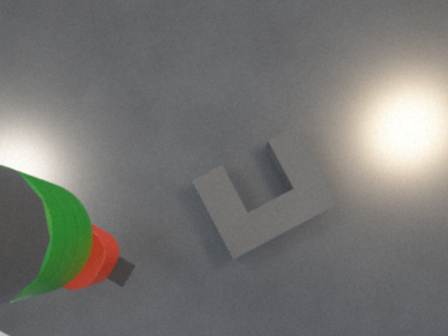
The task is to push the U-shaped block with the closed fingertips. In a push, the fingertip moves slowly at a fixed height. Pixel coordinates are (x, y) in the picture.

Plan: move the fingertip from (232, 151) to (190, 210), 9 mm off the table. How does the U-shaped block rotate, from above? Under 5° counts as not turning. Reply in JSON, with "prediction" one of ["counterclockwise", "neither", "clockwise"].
{"prediction": "counterclockwise"}
